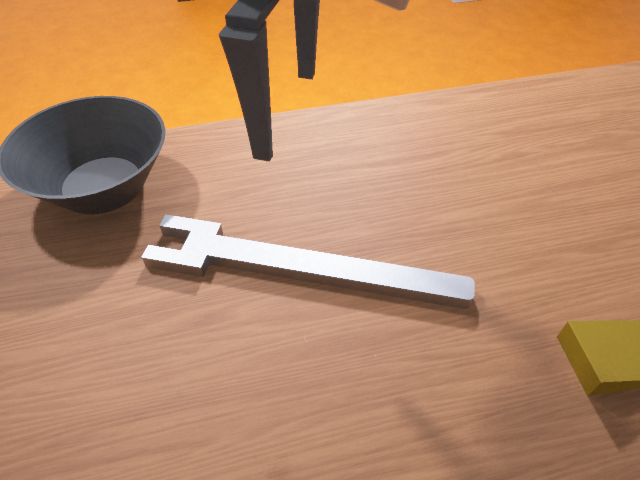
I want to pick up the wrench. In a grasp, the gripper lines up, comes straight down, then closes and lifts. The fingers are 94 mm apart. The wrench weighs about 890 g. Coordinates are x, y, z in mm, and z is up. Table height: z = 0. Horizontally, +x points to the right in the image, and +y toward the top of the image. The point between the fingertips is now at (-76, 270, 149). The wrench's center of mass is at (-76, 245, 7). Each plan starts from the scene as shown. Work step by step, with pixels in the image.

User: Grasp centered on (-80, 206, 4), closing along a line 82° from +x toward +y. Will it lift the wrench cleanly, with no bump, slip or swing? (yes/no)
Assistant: Open fingertips: (275, 351) and (294, 259)
Their height above the table: 4 mm
Way in: a finger hits the wrench at (288, 251).
Answer: no

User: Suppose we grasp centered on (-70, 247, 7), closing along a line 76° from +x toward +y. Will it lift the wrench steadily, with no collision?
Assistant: Open fingertips: (284, 304) and (311, 224)
Their height above the table: 7 mm
Way in: clear.
The fingers overlap it by 7 mm from their tips.
Width at the pads: 24 mm
Once gripped, the pads press on it head-on.
Weight: about 890 g
Center of mass: (292, 263), 5 mm horizontally from the middle of where it's gripped
The pads can hold that.
Answer: Yes

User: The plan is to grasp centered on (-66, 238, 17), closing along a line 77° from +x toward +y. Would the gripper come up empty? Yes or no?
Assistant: Open fingertips: (288, 307) and (315, 223)
Their height above the table: 17 mm
Way in: clear.
Between the pads: nothing. They close 3 mm short of it.
Answer: Yes

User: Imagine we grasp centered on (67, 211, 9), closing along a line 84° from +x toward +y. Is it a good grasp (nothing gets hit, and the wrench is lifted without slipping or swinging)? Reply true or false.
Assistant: Open fingertips: (463, 343) and (455, 251)
Their height above the table: 9 mm
Way in: clear.
The fingers overlap it by 5 mm from their tips.
Width at the pads: 25 mm
Once gripped, the pads press on it head-on.
Weight: about 890 g
Center of mass: (292, 263), 146 mm horizontally from the middle of where it's gripped
That's more twist than the pads can resist.
Answer: false
